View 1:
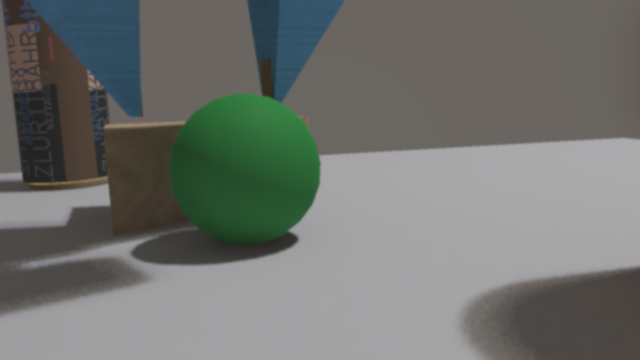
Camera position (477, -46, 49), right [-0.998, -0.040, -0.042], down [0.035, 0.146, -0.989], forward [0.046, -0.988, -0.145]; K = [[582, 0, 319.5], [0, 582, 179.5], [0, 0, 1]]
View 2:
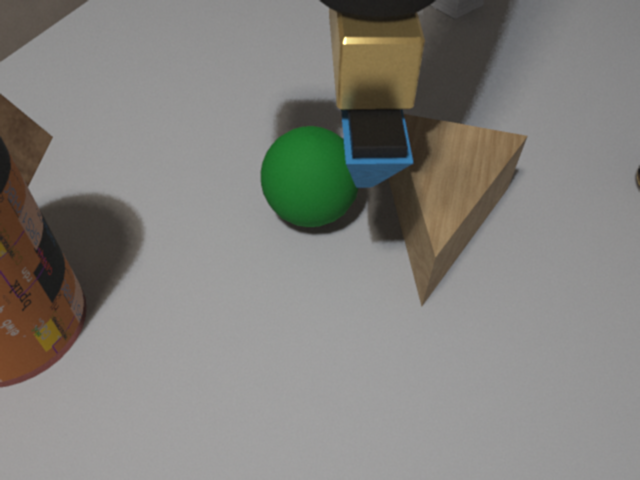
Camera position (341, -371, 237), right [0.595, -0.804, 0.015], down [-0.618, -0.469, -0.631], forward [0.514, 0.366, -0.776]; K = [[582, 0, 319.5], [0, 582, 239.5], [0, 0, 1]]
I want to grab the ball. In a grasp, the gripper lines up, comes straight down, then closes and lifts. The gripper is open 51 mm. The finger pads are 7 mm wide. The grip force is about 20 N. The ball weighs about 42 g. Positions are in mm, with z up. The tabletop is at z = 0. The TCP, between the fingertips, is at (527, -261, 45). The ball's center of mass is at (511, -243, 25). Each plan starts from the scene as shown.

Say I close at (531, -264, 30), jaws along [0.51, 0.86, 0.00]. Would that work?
No

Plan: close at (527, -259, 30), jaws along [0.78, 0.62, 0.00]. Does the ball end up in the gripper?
No.

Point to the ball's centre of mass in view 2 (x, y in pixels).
(310, 177)
